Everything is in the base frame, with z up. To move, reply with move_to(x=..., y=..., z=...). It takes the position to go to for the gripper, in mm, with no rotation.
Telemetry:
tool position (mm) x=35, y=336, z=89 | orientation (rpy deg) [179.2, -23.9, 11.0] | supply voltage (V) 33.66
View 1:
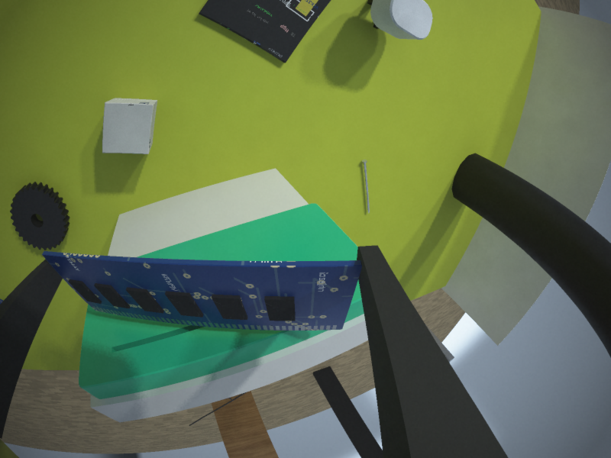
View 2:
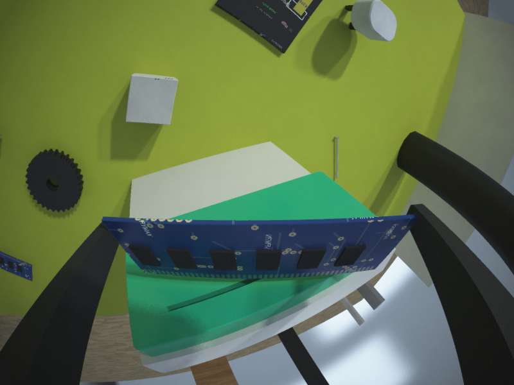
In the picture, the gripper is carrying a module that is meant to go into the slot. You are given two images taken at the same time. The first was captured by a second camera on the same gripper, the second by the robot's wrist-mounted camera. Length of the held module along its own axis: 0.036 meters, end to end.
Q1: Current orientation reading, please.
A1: [179.2, -23.9, 11.0]
